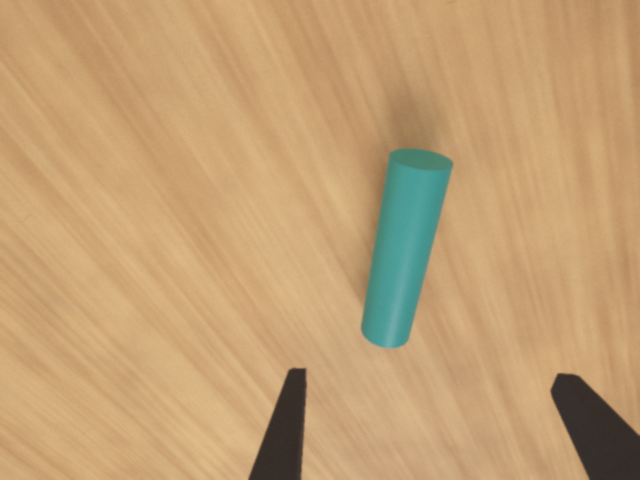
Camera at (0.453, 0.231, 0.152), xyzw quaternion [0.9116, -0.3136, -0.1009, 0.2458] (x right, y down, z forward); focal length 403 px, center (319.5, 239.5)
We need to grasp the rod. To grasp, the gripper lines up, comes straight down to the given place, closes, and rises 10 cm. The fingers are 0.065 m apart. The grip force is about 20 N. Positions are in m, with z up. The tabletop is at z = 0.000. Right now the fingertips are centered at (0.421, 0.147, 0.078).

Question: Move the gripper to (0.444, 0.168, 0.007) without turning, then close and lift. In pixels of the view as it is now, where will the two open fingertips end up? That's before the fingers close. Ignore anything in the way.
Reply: (329, 169) and (503, 171)

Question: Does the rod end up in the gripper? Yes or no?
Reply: Yes
